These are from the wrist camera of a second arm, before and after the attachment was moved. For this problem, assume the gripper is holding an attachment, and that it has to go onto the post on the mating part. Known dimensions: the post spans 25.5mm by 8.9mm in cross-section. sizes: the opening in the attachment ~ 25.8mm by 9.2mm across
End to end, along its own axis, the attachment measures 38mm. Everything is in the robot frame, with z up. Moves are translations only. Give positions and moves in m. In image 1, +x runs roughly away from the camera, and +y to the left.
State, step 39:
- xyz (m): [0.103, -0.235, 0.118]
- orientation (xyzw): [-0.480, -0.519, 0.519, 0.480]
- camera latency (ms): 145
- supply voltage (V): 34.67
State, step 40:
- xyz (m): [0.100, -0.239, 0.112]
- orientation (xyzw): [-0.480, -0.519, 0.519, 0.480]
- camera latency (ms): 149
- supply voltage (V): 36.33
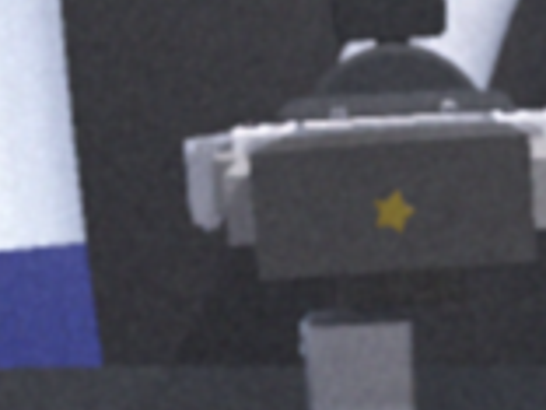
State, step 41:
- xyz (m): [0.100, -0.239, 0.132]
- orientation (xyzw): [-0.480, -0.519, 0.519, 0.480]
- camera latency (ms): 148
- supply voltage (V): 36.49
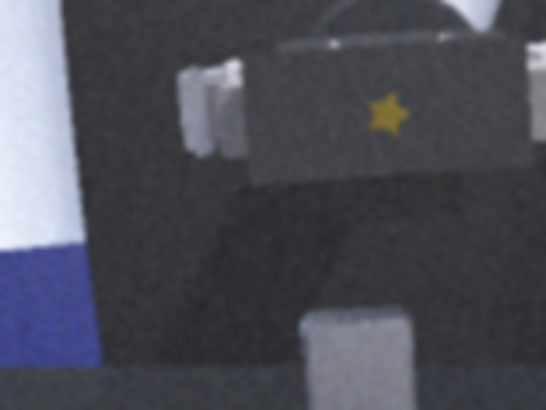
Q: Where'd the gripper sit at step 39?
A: [0.103, -0.235, 0.118]
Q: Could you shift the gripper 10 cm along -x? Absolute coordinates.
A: [0.000, -0.239, 0.132]
